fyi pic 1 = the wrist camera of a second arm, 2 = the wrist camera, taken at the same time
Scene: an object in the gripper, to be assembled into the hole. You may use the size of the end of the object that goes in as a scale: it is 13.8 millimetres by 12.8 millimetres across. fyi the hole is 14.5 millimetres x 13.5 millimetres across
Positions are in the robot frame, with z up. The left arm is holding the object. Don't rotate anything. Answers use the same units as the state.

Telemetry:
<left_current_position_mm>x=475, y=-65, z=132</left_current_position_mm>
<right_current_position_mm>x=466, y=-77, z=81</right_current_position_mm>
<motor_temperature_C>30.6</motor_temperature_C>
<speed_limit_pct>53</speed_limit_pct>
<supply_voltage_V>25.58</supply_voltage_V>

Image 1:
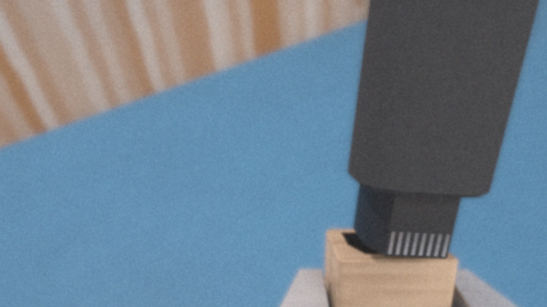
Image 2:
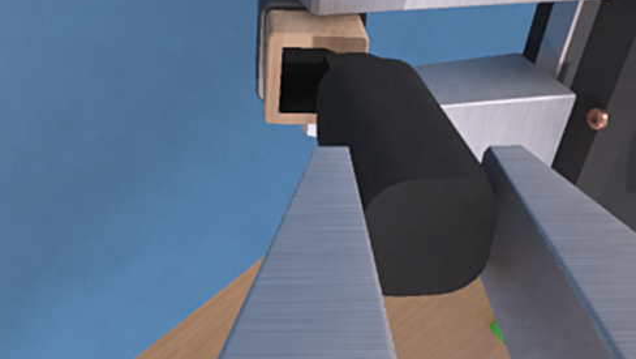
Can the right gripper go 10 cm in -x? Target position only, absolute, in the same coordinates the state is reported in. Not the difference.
x=366, y=-77, z=81
